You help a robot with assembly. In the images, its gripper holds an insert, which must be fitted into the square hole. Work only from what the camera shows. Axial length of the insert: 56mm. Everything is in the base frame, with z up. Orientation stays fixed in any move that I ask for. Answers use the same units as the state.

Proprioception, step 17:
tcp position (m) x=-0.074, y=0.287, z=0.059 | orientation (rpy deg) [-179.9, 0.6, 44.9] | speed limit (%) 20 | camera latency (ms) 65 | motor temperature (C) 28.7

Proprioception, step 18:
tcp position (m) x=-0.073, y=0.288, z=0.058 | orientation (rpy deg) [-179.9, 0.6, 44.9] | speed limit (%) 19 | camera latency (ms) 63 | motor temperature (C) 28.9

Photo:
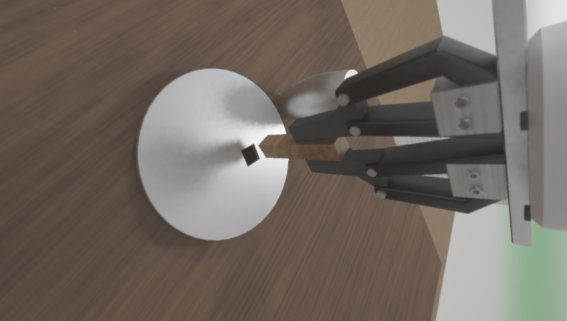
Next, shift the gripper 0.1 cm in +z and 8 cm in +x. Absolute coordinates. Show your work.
Now at x=-0.073, y=0.288, z=0.058
Move by x=0.080, y=0.000, z=0.001
x: -0.073 + 0.080 = 0.007
y: 0.288 + 0.000 = 0.288
z: 0.058 + 0.001 = 0.059
Answer: x=0.007, y=0.288, z=0.059
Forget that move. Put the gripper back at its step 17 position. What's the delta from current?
x=-0.001, y=-0.001, z=0.001
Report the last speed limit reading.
19%
